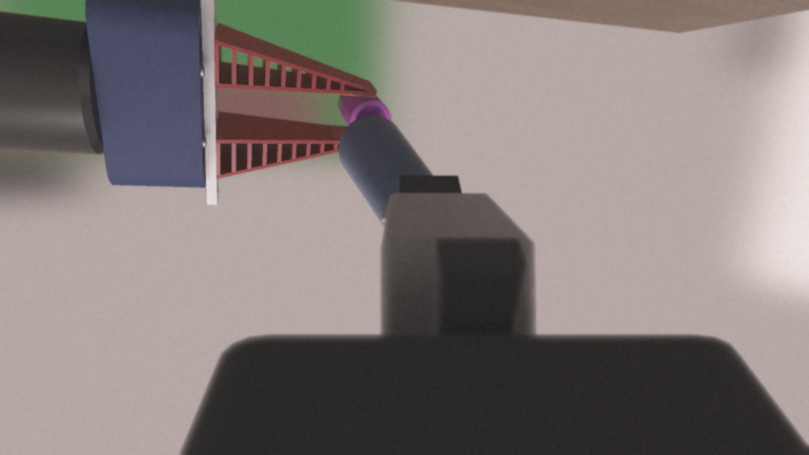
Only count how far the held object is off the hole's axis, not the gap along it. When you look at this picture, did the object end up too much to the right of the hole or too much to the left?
left
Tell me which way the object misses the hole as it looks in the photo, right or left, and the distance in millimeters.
Left, 9 millimeters
